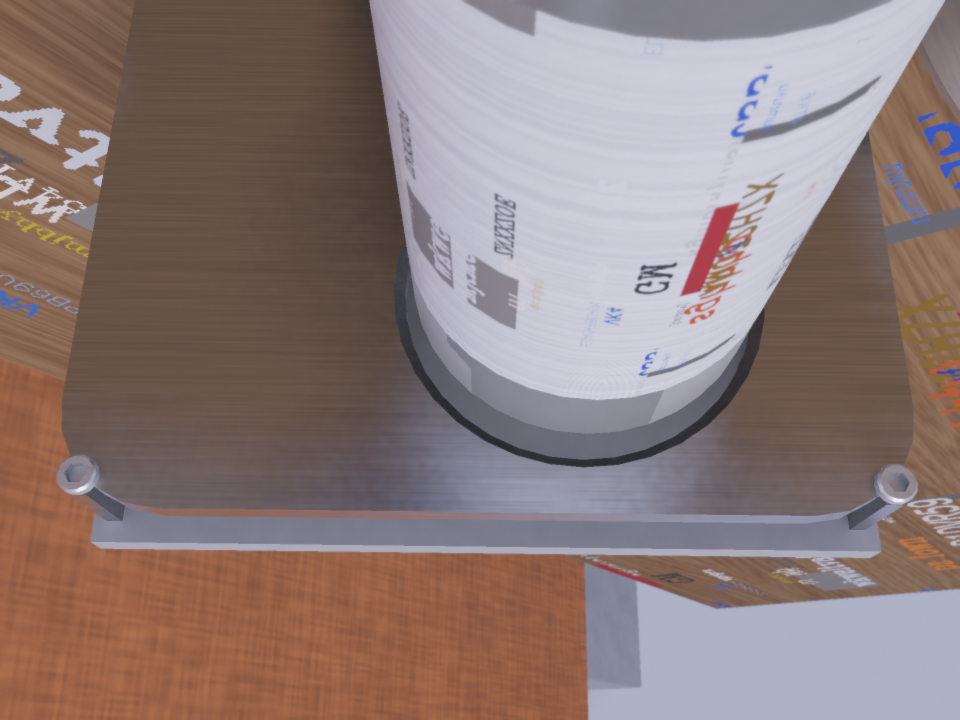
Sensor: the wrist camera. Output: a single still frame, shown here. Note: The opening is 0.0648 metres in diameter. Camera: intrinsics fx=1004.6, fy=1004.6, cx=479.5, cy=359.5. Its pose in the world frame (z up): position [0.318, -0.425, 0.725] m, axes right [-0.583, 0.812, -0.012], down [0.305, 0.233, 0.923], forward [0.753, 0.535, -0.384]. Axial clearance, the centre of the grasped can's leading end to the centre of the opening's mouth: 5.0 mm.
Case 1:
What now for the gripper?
It's lined up and straight, so slide it straight in.
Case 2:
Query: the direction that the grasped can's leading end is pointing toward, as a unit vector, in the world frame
[0.81, 0.59, 0.00]
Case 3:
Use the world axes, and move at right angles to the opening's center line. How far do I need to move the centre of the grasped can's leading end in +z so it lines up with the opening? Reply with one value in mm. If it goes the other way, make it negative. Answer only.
-0.2
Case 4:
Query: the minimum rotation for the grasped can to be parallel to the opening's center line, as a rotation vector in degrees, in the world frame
[0, 0, 0]
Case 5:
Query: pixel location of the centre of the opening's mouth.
[578, 289]
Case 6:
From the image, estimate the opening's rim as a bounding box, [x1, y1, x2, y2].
[405, 143, 753, 454]
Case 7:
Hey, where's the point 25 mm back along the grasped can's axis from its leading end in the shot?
[595, 205]
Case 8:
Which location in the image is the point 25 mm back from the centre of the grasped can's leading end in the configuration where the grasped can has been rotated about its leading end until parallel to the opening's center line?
[596, 205]
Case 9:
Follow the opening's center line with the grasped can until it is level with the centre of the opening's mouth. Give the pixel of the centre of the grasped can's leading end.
[578, 289]
